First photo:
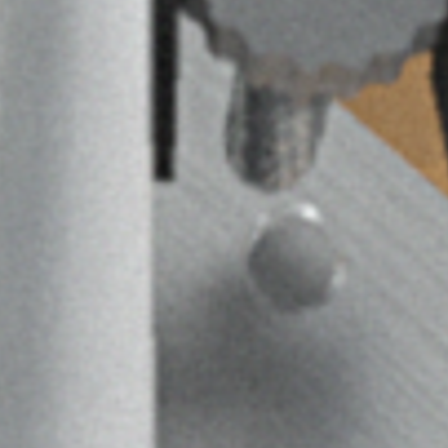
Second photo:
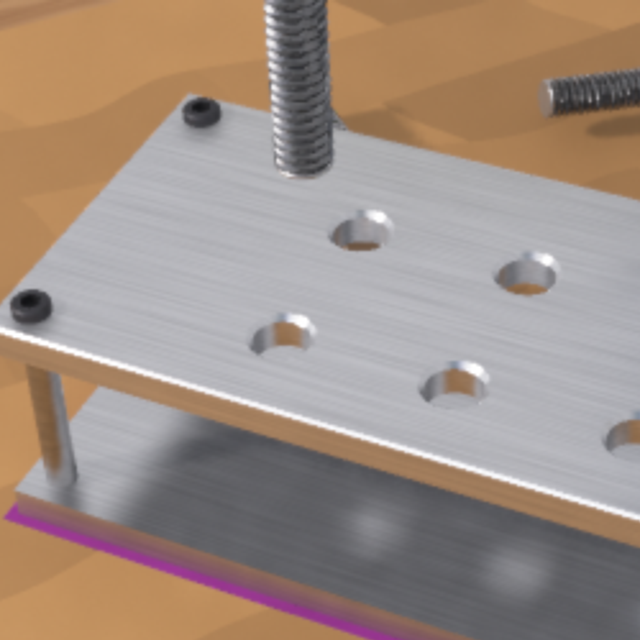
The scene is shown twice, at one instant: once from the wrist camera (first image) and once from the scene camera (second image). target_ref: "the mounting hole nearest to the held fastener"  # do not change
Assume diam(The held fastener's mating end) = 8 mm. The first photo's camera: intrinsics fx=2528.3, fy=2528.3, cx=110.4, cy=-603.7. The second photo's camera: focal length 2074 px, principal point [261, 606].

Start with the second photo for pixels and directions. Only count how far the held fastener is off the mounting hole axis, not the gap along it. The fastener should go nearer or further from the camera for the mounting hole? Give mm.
Further, 1.5 mm.
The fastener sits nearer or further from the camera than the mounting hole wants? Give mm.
Nearer, 1.5 mm.
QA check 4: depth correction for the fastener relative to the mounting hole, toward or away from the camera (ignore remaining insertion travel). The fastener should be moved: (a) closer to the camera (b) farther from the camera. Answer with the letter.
b
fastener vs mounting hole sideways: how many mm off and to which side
4.6 mm, right
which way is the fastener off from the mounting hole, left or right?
right
